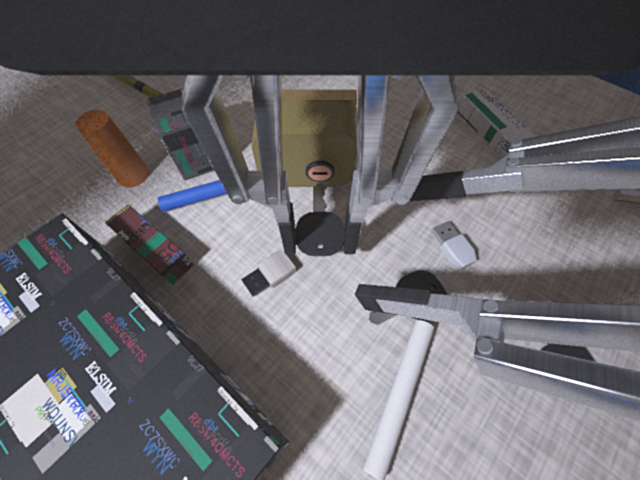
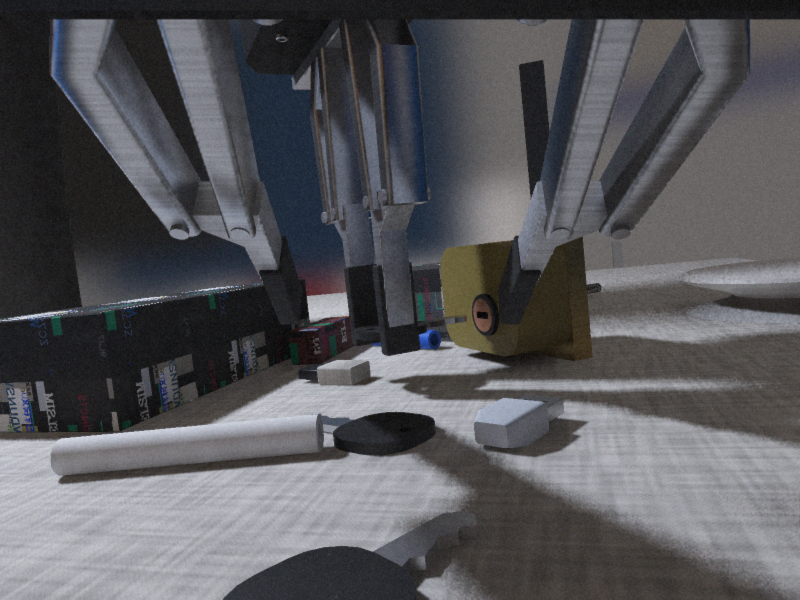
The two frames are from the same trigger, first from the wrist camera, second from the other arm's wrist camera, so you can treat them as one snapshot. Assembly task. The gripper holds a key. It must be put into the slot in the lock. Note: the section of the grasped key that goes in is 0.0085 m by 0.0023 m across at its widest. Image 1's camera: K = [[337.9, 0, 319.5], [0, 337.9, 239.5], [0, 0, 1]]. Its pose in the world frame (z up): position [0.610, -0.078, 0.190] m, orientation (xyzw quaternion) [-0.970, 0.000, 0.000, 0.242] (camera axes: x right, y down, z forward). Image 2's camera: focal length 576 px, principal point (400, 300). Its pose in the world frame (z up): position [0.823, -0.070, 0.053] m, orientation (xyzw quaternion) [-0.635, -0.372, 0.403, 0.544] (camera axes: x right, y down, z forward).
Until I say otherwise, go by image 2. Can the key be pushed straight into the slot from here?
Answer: Yes. It's lined up and straight, so guide it straight in.
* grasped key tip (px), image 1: (319, 184)
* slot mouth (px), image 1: (319, 173)
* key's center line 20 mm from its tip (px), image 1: (319, 211)
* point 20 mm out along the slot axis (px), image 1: (319, 199)
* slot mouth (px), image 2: (482, 315)
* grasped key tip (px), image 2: (465, 317)
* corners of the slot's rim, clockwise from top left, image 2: (476, 311), (487, 312), (488, 319), (477, 318)
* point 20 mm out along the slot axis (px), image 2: (441, 322)
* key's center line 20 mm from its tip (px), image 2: (423, 324)
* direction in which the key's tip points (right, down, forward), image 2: [0.91, -0.13, 0.39]
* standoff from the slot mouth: 8.5 mm
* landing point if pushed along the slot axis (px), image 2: (482, 315)
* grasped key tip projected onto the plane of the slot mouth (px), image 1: (320, 173)
